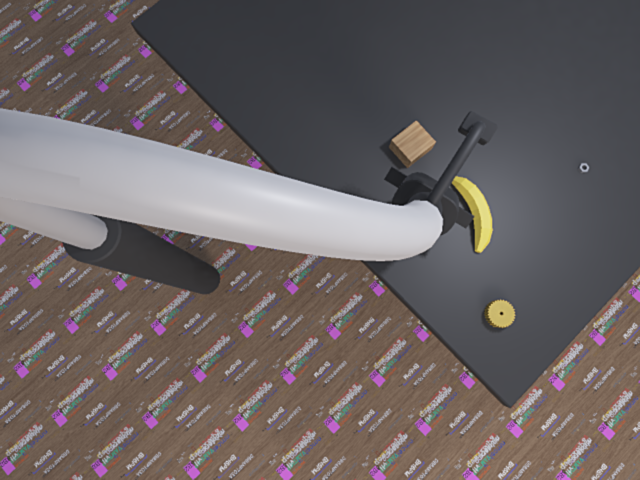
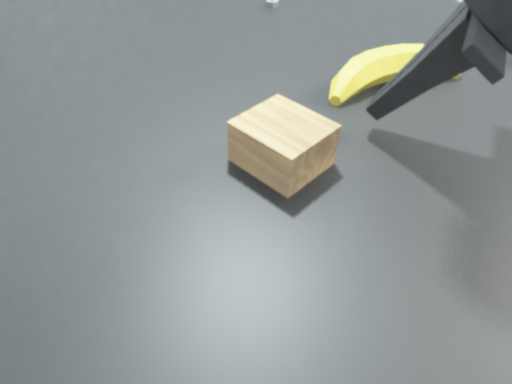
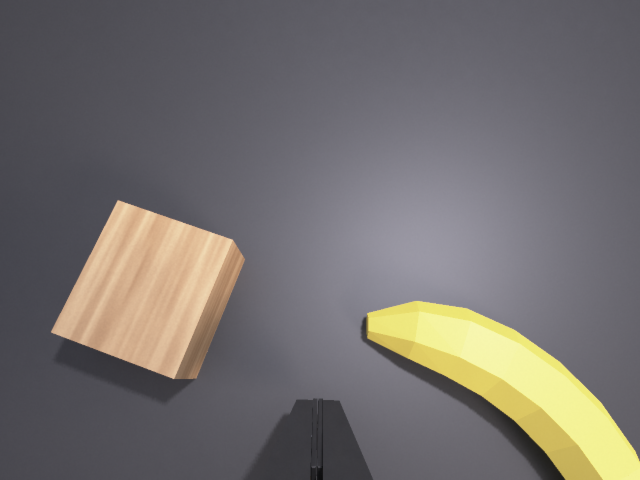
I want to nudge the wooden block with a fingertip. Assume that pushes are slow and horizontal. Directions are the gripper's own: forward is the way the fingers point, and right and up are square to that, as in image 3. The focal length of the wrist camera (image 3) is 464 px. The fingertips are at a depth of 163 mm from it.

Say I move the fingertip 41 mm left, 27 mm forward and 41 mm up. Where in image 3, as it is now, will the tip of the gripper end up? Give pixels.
(213, 272)

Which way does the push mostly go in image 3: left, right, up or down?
up

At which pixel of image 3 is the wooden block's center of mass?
(158, 292)

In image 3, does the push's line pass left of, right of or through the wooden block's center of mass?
Right of it

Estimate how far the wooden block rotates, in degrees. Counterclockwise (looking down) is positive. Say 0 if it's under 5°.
12

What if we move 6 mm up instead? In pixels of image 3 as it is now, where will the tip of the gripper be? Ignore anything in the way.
(318, 396)

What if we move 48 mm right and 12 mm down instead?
(450, 442)
